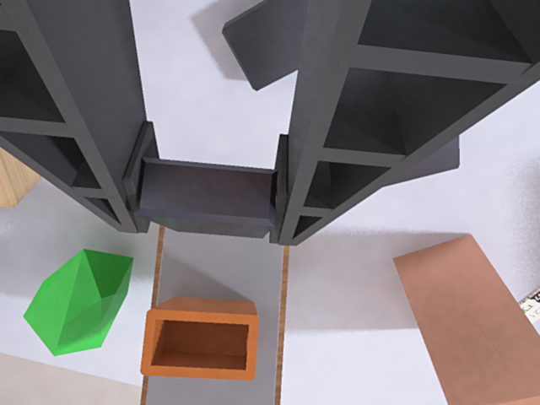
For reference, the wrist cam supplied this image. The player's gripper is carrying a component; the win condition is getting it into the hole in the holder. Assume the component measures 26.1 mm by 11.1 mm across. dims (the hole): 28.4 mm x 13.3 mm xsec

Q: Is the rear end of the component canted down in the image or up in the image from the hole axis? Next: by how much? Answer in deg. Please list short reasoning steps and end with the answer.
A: Tip at (222, 217)
30 mm back along its center line: (214, 204)
If it were straight, that would be at (214, 204)
The difference has a component of 0.0 px down in the image
At about 4.24 px/mm, that's 0.0 / 4.24 = 0.0 mm
Its rear end leans asin(0.0 / 30) = 0° that way
=> 0°
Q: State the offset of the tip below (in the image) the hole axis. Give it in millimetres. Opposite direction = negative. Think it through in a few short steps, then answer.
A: Tip at (222, 217), hole at (200, 344)
Gap along the axis ≈ 2.2 mm
Pushed straight in, it lands at (222, 218)
Its miss has a component of 126.2 px up in the image
Scale that way ≈ 3.3 px/mm
Offset = 126.2 / 3.3 = 38.2 mm
=> -38.2
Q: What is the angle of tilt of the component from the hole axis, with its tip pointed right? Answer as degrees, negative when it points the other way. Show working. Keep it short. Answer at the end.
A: Tip at (222, 217)
30 mm back along its center line: (214, 204)
If it were straight, that would be at (214, 204)
The difference has a component of 0.0 px right
At about 4.32 px/mm, that's 0.0 / 4.32 = 0.0 mm
Its rear end leans asin(0.0 / 30) = 0° that way
=> 0
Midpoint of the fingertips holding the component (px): (213, 208)
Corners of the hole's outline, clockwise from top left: (155, 319), (249, 324), (245, 370), (150, 365)
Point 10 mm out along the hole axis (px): (196, 352)
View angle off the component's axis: 7°
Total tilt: 0°
